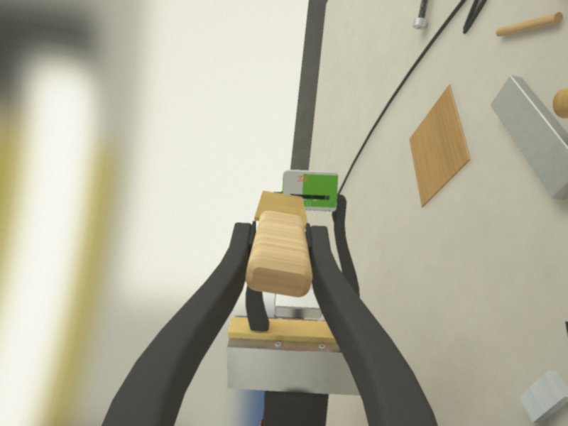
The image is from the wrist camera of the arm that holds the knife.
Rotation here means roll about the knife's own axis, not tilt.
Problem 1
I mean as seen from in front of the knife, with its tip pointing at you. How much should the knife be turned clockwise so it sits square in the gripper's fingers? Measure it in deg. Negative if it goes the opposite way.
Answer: 8
